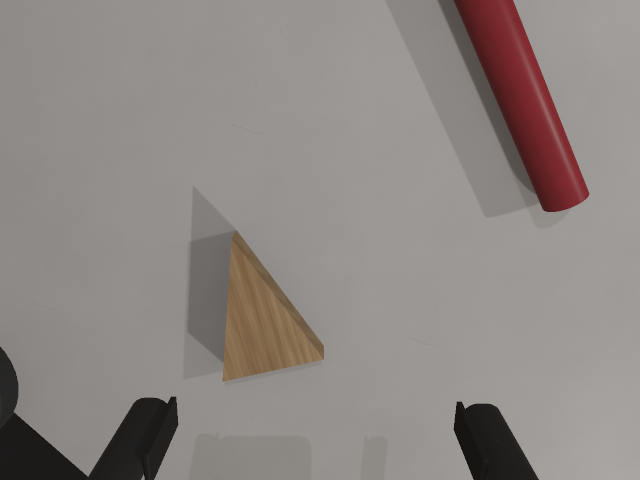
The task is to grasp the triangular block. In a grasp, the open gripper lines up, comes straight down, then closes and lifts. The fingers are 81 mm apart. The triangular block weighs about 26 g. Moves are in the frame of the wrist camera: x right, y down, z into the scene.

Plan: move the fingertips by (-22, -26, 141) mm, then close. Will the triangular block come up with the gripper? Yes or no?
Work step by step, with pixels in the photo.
Open fingertips: (211, 281) and (349, 283)
Their height above the table: 6 mm
Way in: clear.
The fingers overlap it by 11 mm from their tips.
Width at the pads: 23 mm
Once gripped, the pads press on it about 20° from head-on.
Weight: about 26 g
Center of mass: (261, 322), 25 mm horizontally from the middle of where it's gripped
The pads can hold that.
Answer: Yes
